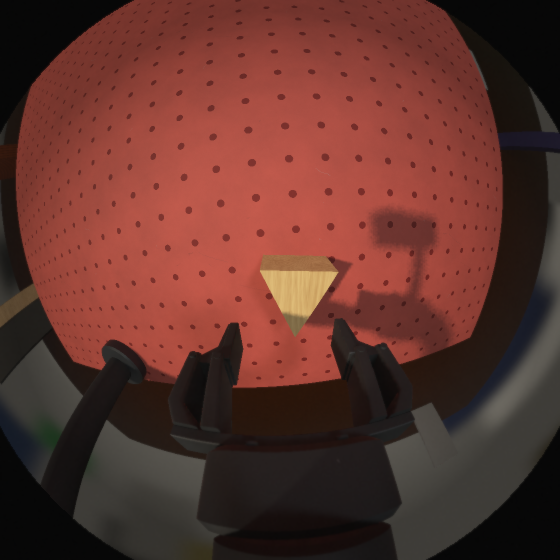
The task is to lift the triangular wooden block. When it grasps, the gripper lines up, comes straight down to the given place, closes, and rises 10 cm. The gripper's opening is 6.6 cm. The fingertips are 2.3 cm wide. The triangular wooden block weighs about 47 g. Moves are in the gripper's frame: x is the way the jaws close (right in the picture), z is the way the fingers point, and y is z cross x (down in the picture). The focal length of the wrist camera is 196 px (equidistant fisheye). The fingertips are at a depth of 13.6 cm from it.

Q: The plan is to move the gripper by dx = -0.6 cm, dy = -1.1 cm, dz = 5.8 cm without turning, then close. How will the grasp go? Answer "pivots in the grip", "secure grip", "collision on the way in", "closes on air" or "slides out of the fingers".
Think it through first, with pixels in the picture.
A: Open fingertips: (242, 288) and (311, 286)
Their height above the table: 1.0 cm
Way in: a finger hits the triangular wooden block at (318, 302).
Answer: collision on the way in

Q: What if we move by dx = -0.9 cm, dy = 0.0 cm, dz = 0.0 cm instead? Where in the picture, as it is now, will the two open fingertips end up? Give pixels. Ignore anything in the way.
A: (229, 336) and (320, 333)

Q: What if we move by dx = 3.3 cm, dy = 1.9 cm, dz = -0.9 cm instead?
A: (288, 362) and (371, 353)

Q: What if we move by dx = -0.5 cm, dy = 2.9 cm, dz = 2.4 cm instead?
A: (243, 344) and (316, 341)

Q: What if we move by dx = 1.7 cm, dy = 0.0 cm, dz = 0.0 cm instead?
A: (264, 336) and (353, 330)
